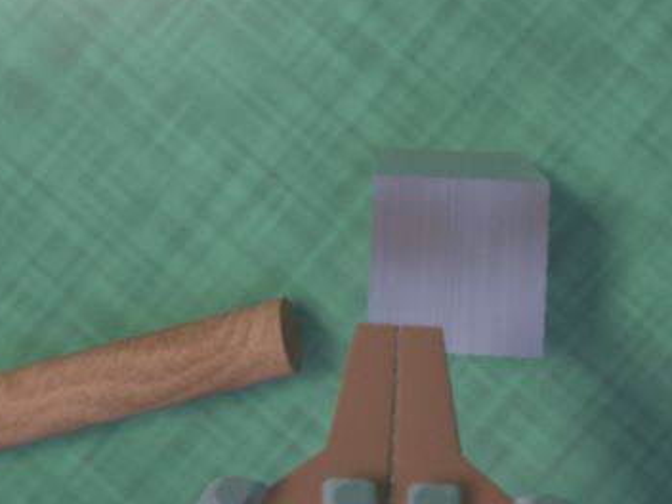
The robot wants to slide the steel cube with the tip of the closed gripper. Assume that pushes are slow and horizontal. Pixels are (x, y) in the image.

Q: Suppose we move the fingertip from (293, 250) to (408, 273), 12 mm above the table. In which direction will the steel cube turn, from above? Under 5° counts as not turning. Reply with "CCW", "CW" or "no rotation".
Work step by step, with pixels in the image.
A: In the image, it goes mostly right.
The center of mass is at (452, 240). Projected to the push's height, it's at (450, 230).
The push's line passes below the center of mass.
Pushing right, below the center of mass, turns it counterclockwise.
Answer: CCW
